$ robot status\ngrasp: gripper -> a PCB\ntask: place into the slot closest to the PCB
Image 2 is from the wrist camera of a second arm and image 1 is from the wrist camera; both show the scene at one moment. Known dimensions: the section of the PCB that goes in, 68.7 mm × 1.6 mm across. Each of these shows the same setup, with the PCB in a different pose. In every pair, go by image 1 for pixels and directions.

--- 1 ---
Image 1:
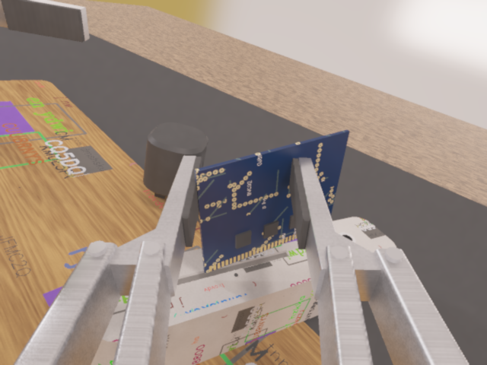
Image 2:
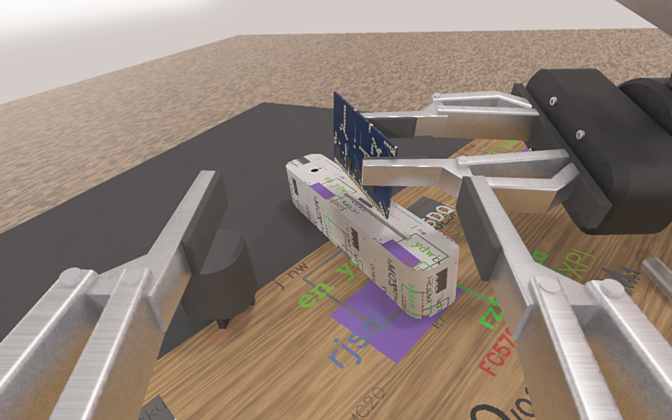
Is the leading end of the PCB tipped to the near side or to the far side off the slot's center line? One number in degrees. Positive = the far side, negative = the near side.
9
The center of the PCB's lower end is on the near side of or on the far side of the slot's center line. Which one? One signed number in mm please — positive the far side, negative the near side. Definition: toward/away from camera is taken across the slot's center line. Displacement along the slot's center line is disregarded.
11.0
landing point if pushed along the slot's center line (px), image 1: (264, 263)
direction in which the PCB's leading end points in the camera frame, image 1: [-0.01, 0.80, 0.60]

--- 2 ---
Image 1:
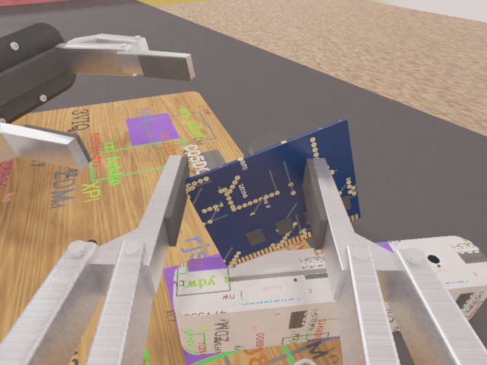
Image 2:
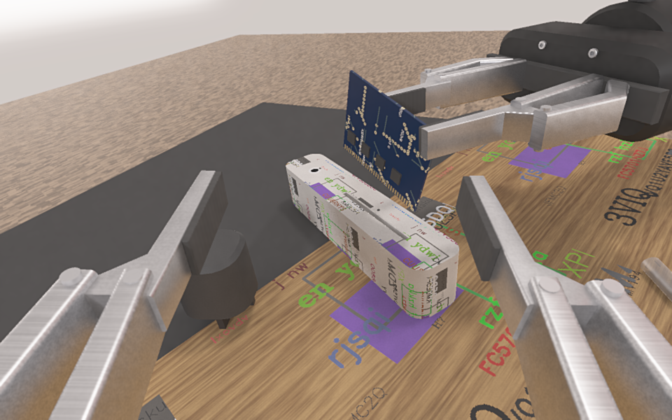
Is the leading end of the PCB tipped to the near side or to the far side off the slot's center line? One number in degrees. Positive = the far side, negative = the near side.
6
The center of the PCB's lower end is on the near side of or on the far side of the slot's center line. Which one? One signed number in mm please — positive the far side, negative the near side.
-4.0
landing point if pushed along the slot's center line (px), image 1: (288, 277)
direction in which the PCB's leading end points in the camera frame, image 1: [0.30, 0.74, 0.60]

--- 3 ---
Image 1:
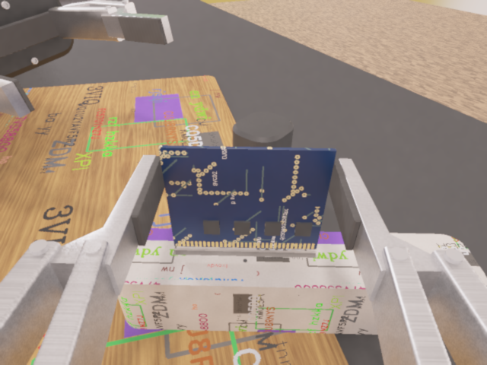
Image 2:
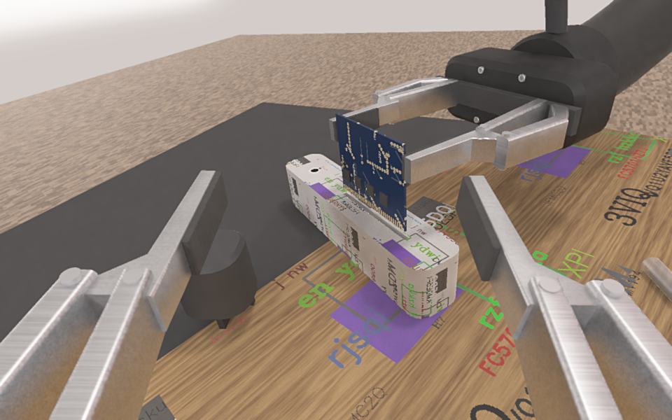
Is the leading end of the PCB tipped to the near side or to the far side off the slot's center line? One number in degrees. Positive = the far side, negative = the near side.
0
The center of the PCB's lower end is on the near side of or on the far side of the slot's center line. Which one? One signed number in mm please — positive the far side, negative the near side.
0.0
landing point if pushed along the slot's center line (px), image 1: (245, 252)
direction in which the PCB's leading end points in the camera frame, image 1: [-0.01, 0.80, 0.60]

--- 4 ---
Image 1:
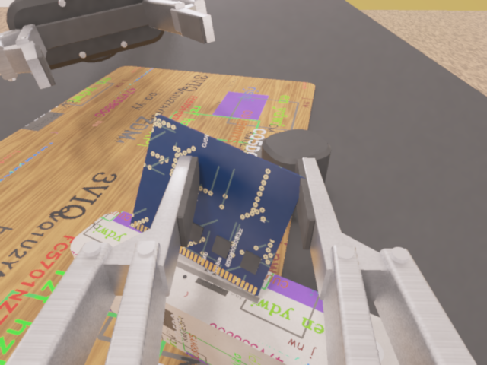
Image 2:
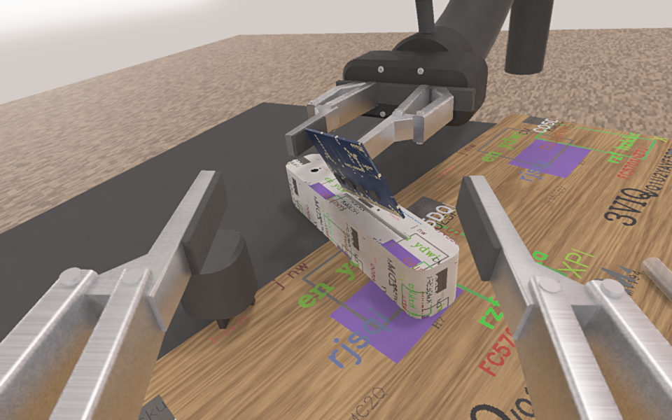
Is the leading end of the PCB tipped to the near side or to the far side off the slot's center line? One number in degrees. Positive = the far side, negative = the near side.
-12
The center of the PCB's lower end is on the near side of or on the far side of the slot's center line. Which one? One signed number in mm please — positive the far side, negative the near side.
-0.5
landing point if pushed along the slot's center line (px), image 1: (192, 270)
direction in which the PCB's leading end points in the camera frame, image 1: [-0.31, 0.89, 0.34]

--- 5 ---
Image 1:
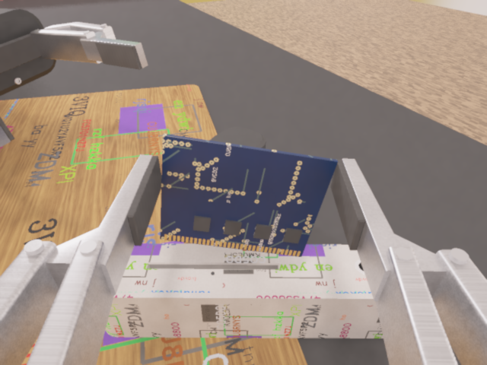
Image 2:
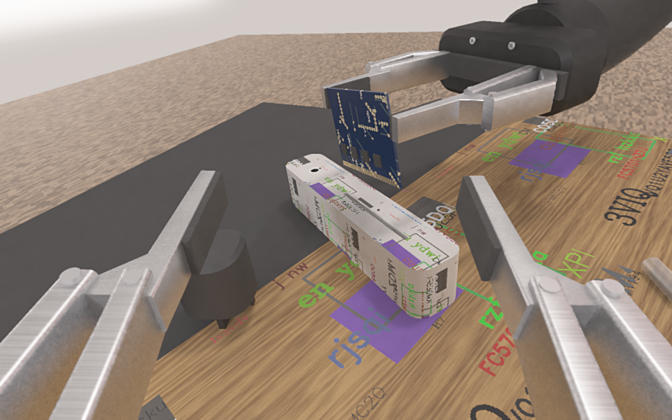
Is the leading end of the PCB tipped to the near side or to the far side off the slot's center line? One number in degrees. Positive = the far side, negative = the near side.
-1
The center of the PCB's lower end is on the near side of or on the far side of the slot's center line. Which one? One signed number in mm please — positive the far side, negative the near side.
-7.3
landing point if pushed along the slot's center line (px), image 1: (232, 276)
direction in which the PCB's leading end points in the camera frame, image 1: [-0.16, 0.80, 0.58]
